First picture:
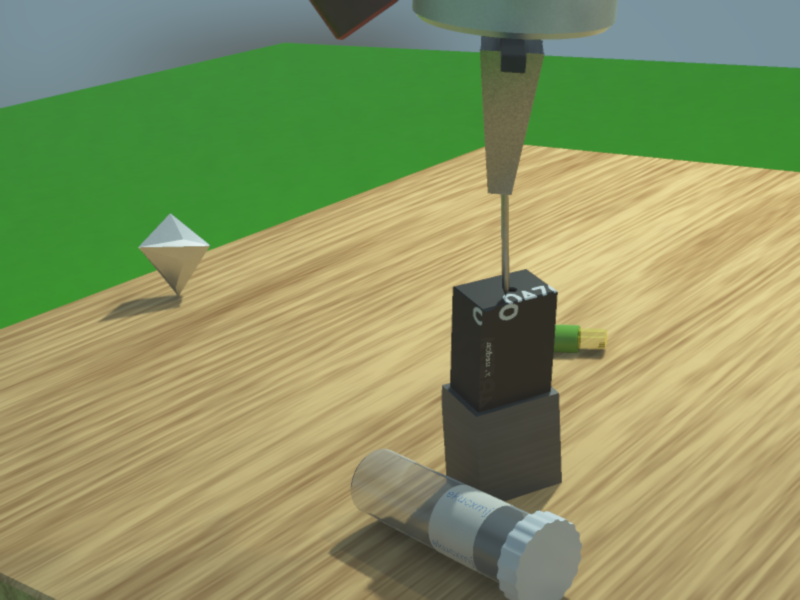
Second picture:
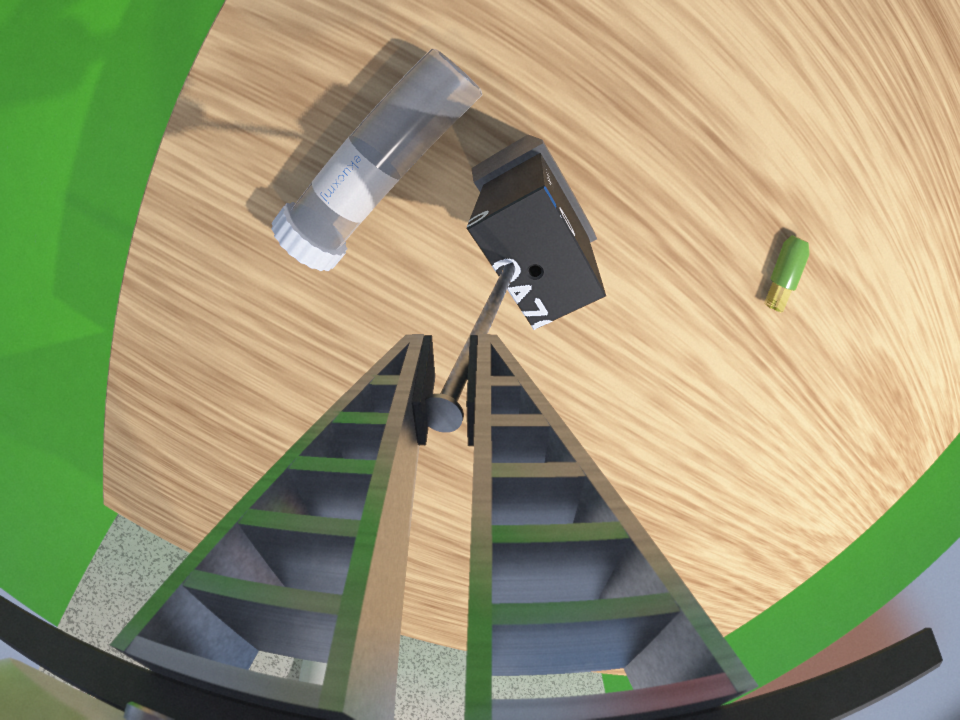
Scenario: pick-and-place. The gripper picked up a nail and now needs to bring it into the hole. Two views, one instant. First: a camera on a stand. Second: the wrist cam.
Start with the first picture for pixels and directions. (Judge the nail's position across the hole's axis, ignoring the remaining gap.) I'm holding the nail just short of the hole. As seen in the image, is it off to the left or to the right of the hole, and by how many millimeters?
To the left, 2.4 mm
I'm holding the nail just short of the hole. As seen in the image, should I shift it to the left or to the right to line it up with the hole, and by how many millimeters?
To the right, 2.4 mm
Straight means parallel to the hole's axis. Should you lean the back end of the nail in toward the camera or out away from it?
away
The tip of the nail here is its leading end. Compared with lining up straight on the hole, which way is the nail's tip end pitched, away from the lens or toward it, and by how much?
Away from the lens, 7°
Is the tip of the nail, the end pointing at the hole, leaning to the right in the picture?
Yes
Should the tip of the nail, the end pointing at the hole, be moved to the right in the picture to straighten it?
No
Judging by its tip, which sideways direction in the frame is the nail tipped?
Right
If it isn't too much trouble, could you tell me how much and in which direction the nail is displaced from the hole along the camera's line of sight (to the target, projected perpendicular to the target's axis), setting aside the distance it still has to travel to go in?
6.4 mm toward the camera
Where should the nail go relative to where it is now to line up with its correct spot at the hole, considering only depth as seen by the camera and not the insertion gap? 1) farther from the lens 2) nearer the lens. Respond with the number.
1
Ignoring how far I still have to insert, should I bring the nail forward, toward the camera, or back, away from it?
I should bring it back.
